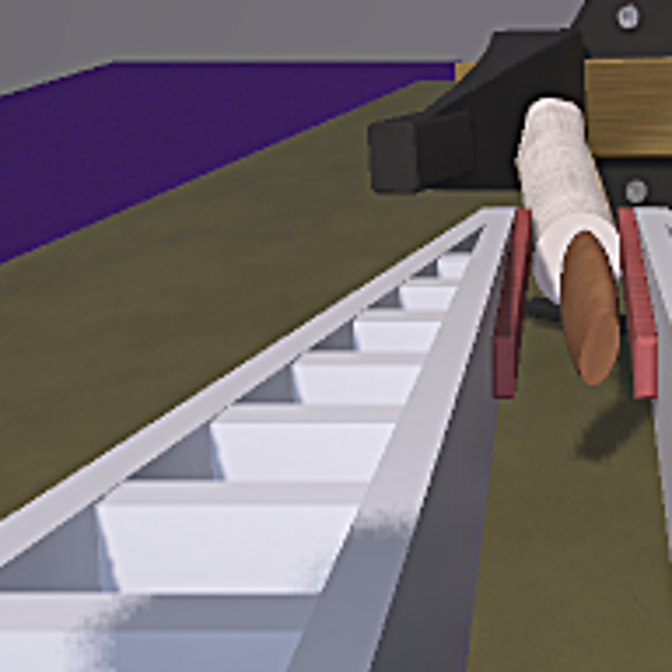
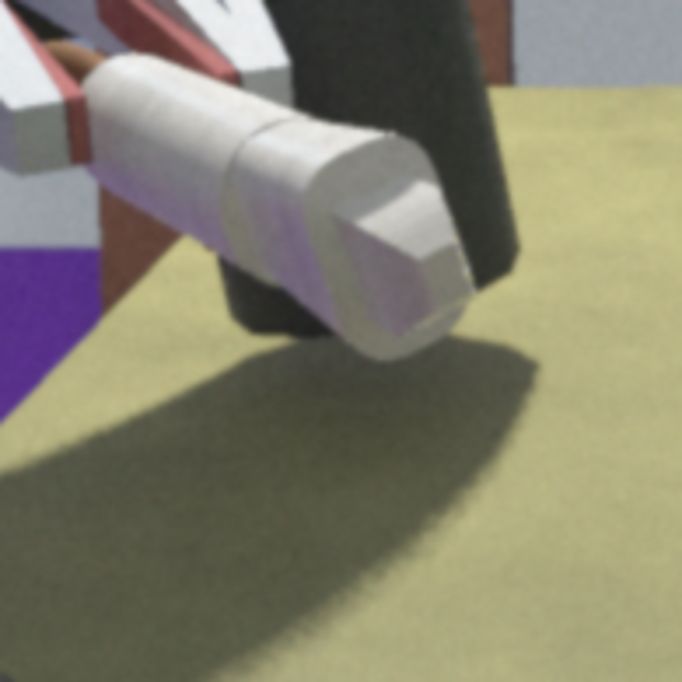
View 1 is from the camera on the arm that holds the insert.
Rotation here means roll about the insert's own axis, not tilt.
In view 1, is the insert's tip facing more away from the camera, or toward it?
away

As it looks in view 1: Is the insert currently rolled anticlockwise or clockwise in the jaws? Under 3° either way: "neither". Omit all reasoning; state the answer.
clockwise

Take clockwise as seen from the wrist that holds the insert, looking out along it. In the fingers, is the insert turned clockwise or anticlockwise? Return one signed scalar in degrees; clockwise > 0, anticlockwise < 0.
14

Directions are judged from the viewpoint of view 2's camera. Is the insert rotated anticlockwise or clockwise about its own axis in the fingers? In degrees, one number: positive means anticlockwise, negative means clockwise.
14
